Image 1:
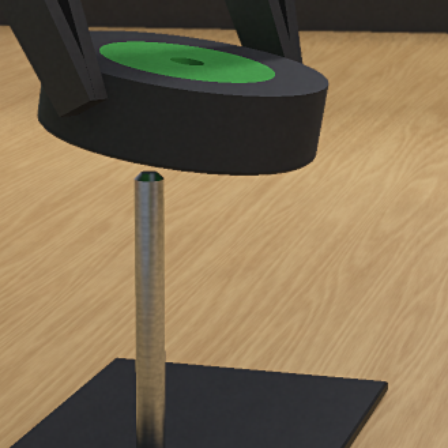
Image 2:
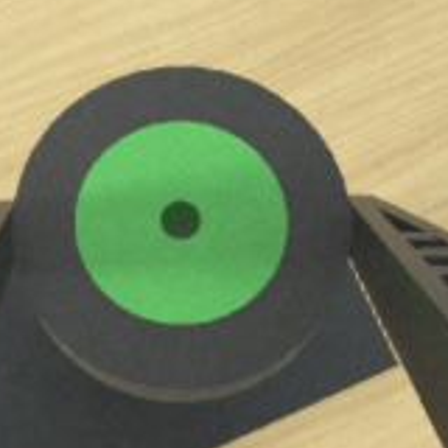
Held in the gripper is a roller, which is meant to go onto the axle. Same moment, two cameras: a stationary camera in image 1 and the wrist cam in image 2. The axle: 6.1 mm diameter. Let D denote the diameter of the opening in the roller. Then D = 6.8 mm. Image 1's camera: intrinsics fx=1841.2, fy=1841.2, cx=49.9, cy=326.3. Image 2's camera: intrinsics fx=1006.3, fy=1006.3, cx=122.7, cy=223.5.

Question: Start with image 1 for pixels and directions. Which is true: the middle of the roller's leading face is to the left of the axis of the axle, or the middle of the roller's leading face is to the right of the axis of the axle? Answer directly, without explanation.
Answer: Right

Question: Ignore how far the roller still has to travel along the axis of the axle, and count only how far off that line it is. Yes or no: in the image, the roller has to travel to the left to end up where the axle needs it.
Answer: Yes

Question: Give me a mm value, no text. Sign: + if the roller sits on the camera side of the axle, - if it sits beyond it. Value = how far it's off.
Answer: 3.2

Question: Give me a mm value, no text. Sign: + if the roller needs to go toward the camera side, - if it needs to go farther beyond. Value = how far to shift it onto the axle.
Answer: -3.2

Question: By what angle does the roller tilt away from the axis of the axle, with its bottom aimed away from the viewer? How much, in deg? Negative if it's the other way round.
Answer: 3

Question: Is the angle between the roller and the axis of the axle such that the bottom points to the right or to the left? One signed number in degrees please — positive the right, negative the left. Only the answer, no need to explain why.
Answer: -9
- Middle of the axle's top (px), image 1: [149, 172]
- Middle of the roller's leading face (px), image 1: [175, 137]
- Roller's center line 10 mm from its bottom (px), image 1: [183, 88]
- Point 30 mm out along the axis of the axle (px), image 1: [148, 23]
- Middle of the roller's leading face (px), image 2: [179, 245]
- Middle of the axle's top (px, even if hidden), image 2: [182, 283]
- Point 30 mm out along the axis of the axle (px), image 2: [197, 265]
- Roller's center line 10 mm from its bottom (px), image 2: [180, 229]
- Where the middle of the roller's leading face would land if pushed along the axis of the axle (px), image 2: [176, 251]
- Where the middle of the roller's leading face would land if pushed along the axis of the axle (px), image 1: [175, 175]
